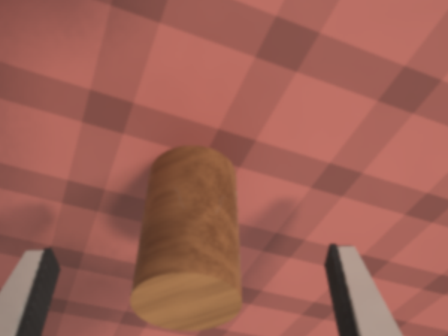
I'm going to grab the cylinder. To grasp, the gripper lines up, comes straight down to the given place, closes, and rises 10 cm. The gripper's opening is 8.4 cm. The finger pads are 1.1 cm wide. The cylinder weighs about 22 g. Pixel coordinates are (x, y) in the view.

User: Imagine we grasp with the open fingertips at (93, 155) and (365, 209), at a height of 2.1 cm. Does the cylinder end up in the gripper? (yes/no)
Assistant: no
